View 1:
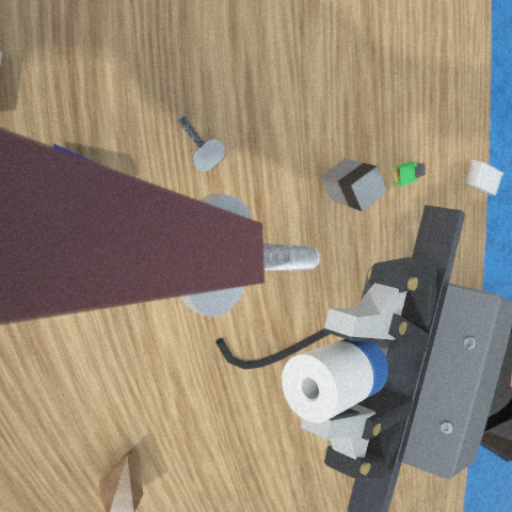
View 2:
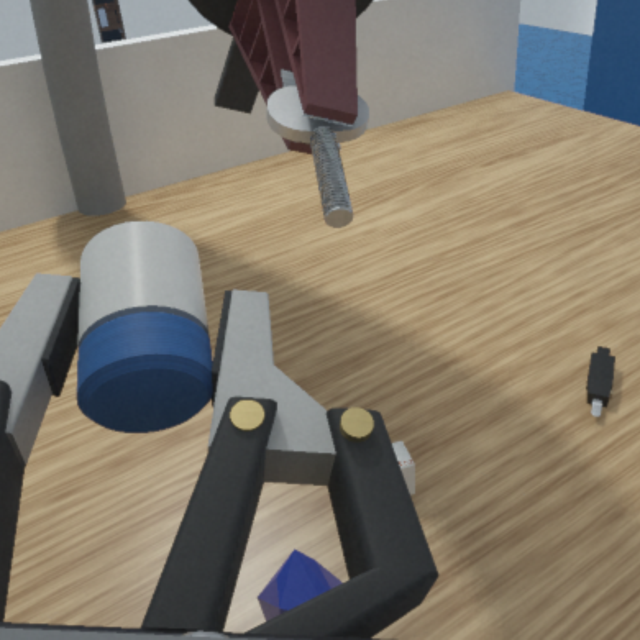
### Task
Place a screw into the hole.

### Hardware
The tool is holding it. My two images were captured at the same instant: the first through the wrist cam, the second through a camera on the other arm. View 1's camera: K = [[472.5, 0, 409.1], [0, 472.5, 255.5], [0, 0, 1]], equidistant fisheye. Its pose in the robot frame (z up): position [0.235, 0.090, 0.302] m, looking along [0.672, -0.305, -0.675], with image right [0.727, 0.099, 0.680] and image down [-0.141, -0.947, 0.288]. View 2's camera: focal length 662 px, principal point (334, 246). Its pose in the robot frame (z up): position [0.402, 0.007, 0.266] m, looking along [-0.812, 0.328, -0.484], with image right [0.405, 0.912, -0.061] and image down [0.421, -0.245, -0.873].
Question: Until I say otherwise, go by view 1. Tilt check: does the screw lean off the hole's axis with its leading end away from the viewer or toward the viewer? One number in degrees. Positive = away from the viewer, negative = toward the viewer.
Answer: 6
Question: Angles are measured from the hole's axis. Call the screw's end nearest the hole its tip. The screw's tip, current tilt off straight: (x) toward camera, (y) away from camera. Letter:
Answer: y
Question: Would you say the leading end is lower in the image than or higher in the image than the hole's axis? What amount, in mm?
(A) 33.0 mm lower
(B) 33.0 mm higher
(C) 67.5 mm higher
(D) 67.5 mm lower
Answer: B
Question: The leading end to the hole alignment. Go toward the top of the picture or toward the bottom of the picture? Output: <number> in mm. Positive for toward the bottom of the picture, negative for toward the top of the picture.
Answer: 33.0
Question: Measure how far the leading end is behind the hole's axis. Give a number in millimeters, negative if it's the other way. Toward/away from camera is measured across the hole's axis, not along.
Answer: -18.3
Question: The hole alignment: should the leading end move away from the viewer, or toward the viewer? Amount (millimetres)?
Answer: away, 18.3 mm
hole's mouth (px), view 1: (308, 389)
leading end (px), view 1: (310, 258)
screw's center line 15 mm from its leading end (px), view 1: (272, 256)
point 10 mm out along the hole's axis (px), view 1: (284, 399)
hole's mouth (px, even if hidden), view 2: (141, 262)
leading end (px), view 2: (339, 218)
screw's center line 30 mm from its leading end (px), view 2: (319, 121)
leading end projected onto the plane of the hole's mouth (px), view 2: (346, 240)
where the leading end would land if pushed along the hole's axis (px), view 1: (324, 256)
